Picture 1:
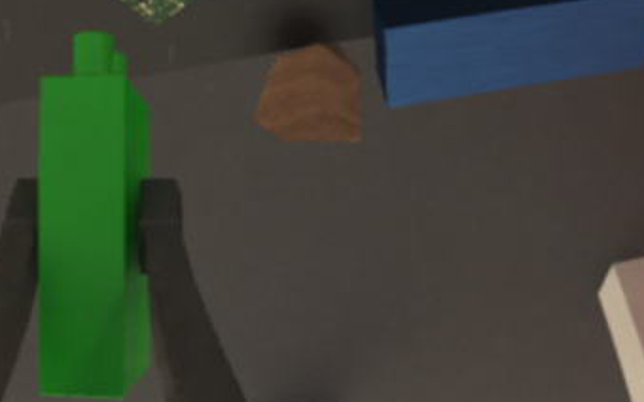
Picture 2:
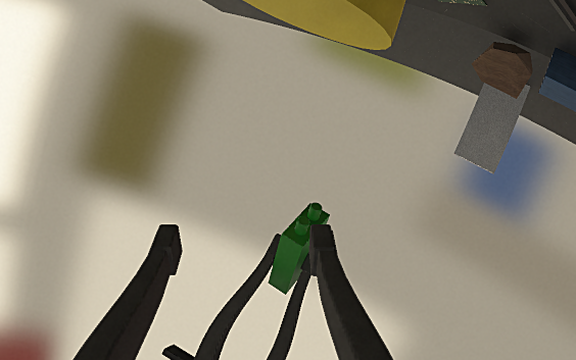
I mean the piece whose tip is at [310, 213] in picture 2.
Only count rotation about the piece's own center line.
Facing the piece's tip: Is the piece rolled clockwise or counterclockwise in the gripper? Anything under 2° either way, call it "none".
Clockwise
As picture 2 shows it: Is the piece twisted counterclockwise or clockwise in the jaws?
Clockwise
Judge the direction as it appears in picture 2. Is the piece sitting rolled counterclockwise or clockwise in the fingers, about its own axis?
Clockwise
